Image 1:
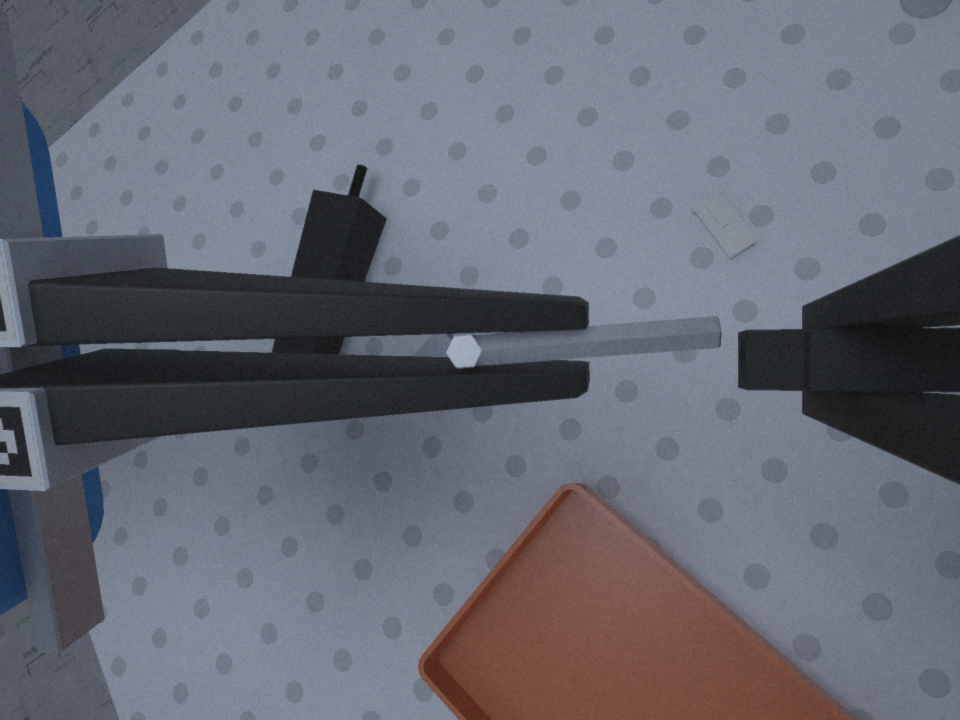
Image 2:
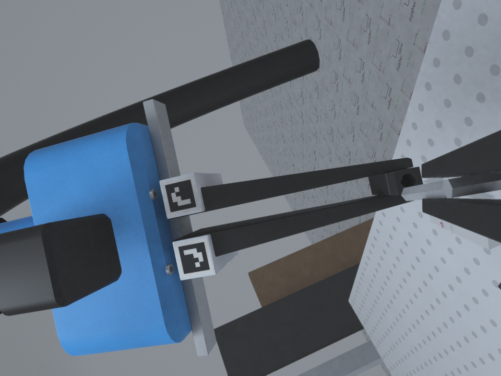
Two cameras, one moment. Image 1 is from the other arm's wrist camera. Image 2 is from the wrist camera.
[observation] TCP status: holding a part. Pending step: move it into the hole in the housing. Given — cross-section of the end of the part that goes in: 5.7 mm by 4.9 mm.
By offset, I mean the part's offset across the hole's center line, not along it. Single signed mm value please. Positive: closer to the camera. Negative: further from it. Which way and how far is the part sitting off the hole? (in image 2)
2.2
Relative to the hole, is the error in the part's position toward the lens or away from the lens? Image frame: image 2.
Toward the lens
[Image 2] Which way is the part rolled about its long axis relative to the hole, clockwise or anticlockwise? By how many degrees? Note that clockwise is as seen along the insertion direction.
clockwise, 3°
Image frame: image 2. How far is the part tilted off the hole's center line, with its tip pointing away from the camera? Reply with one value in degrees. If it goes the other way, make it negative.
7
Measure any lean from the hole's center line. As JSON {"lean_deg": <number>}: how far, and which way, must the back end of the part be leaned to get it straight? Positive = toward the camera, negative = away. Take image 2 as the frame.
{"lean_deg": -7}
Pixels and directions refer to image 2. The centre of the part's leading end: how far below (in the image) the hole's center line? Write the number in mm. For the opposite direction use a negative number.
4.9
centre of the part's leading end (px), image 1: (718, 331)
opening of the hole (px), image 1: (742, 360)
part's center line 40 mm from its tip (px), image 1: (463, 351)
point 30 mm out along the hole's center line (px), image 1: (553, 360)
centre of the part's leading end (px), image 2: (408, 193)
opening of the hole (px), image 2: (409, 181)
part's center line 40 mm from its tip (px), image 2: (459, 186)
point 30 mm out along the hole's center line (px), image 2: (454, 177)
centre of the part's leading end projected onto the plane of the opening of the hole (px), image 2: (403, 193)
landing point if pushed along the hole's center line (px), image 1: (745, 331)
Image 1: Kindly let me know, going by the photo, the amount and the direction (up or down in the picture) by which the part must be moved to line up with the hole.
Down, 4.4 mm
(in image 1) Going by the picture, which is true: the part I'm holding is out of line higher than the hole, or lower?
higher
